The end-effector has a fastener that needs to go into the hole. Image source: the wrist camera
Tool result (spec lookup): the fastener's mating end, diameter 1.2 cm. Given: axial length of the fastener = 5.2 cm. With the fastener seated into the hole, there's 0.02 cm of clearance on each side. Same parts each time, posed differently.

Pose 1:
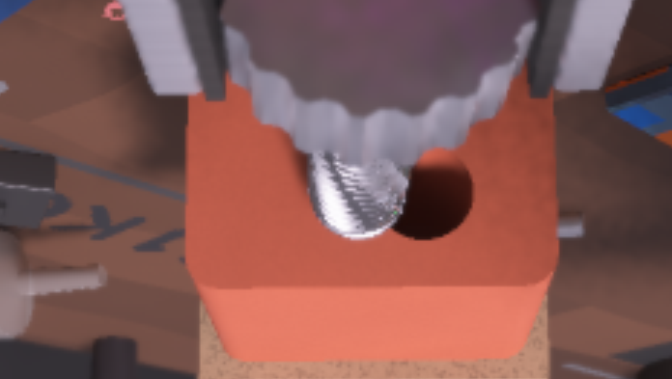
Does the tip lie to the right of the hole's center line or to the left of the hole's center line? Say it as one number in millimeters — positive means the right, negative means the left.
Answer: -8.1
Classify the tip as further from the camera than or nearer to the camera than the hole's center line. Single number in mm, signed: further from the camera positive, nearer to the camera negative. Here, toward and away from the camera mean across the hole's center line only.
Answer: -0.7
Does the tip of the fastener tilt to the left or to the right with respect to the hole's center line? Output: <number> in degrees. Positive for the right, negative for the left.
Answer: -3.1
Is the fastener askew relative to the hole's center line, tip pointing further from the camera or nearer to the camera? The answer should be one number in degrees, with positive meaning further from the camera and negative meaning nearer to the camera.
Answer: -1.6

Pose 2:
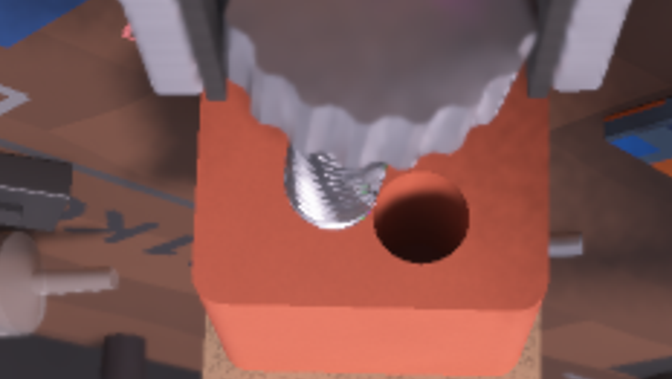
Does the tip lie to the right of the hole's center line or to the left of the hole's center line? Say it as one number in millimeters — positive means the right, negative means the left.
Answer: -11.2
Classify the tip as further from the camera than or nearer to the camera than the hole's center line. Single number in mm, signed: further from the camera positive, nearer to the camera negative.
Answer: +1.2
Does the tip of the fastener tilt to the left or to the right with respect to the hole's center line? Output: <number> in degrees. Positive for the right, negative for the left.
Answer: -7.2
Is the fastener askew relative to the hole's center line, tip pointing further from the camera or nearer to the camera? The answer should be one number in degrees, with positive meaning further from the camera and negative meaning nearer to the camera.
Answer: +0.1

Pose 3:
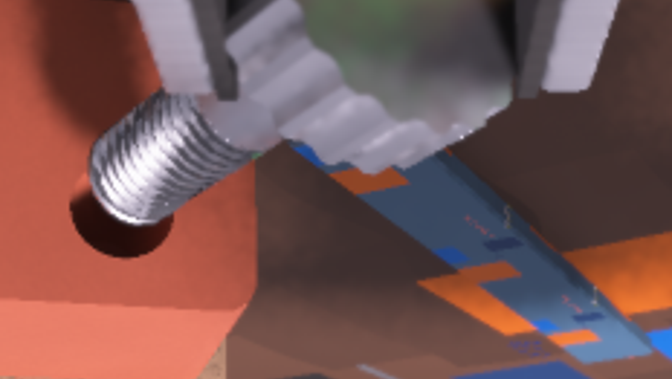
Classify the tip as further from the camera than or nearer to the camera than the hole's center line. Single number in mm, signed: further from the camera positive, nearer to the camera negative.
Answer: +1.6
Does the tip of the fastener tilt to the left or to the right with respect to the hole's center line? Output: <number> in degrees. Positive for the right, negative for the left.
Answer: -19.8
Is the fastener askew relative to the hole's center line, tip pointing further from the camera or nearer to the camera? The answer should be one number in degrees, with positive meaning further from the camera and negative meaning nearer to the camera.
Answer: -7.1

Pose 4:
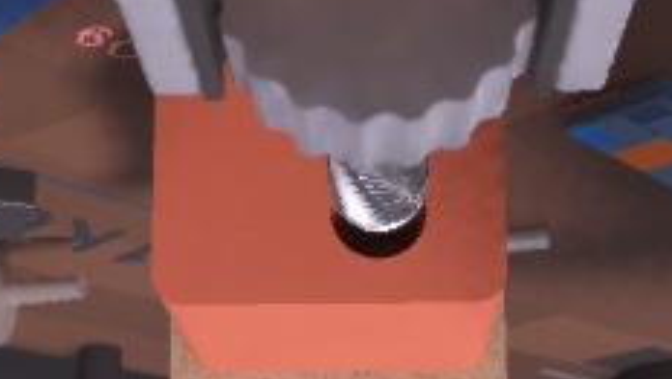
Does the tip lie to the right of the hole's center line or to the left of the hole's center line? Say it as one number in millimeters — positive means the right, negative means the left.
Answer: 0.0
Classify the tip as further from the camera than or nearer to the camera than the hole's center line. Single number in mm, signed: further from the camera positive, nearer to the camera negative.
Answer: 0.0
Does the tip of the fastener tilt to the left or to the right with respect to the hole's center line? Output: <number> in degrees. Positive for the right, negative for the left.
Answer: 0.0
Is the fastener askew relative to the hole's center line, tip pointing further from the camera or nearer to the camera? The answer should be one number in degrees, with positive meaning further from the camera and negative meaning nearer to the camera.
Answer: 0.0

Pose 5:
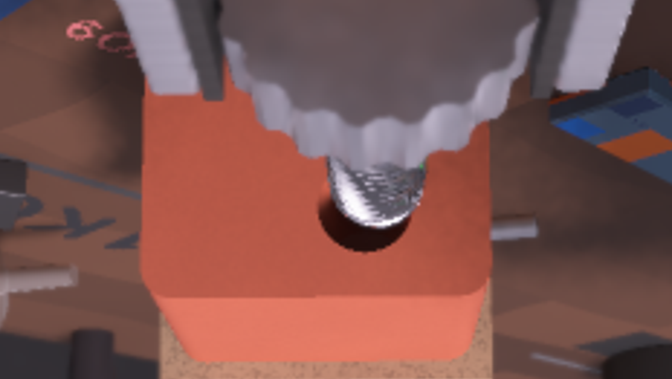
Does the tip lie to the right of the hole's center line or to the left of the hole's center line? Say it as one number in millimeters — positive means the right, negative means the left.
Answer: +1.5
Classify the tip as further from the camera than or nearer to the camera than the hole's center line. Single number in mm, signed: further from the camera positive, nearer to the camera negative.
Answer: -0.7
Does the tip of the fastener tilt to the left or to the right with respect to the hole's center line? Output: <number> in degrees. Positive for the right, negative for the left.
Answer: 0.0
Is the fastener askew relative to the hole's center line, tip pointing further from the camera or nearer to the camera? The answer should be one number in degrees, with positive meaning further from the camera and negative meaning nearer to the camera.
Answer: 0.0

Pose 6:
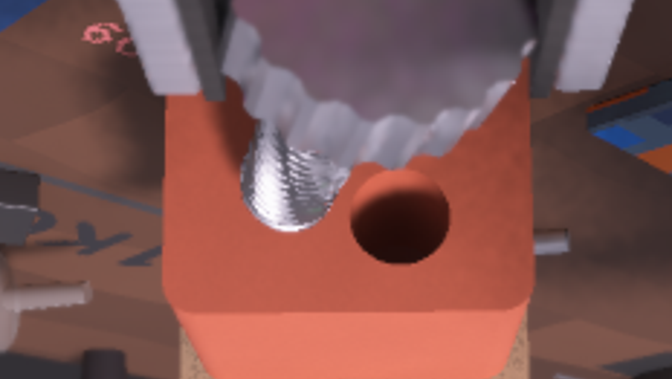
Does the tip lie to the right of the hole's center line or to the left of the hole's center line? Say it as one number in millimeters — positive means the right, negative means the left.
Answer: -13.6
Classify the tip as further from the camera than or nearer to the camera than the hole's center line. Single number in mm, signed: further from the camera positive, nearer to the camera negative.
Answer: +4.0
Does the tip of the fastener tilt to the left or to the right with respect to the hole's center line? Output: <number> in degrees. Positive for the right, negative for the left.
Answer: -13.7

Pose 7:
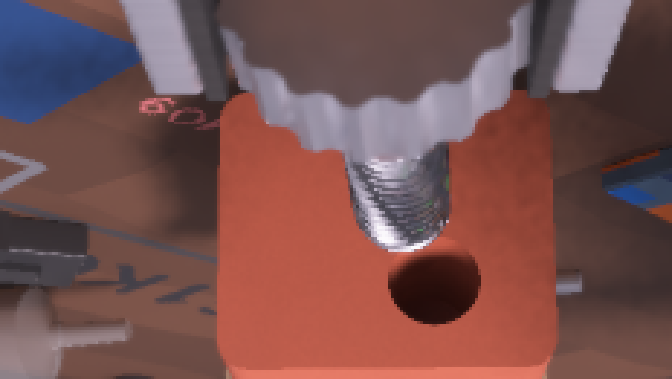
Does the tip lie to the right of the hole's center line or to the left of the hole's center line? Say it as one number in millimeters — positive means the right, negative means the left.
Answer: -4.7
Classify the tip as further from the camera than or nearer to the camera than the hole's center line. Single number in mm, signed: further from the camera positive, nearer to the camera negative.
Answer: +3.0
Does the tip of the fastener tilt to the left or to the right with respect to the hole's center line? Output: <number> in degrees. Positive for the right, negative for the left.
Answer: +4.0
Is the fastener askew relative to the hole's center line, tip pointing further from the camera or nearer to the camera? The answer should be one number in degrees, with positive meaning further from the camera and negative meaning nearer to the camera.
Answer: -4.0

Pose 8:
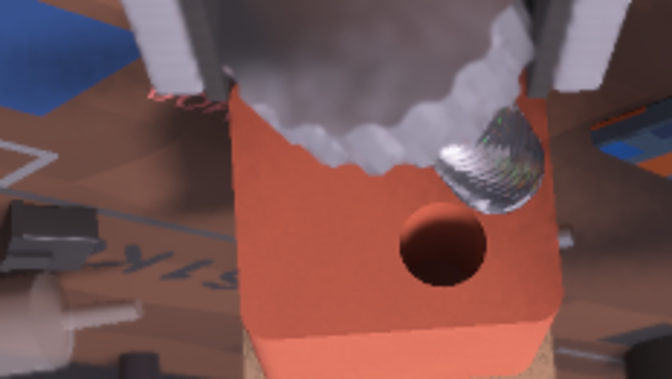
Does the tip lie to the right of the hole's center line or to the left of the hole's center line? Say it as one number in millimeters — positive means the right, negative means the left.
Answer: +5.3
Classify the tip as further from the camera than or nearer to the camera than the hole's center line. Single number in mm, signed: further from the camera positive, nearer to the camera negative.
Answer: +1.6
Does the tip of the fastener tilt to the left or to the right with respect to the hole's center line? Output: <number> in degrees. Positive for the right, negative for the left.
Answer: +18.0
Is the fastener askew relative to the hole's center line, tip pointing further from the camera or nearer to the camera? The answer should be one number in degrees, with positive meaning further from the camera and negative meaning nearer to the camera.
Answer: +4.4
